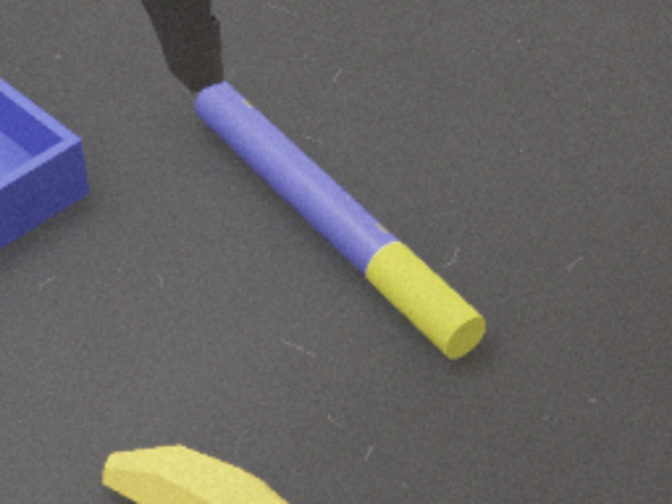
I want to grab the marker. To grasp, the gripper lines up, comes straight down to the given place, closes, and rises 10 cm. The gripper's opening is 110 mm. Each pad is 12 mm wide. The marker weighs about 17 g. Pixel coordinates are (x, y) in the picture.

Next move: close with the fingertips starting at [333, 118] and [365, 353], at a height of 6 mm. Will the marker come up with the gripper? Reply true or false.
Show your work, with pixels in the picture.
Way in: clear.
The fingers overlap it by 10 mm from their tips.
Width at the pads: 47 mm
Once gripped, the pads press on it head-on.
Weight: about 17 g
Center of mass: [330, 210], 12 mm horizontally from the middle of where it's gripped
The pads can hold that.
Answer: true
